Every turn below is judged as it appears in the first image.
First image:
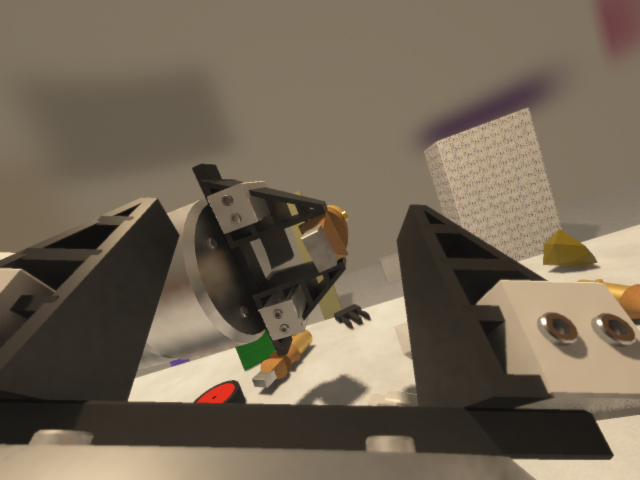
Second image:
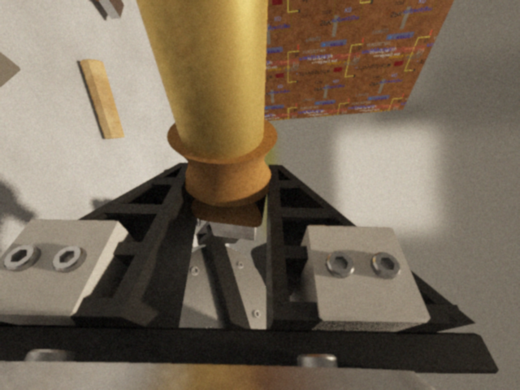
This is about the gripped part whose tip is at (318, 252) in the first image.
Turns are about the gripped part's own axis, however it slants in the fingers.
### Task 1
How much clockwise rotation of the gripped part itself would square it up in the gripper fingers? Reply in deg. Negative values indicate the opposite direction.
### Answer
6.9
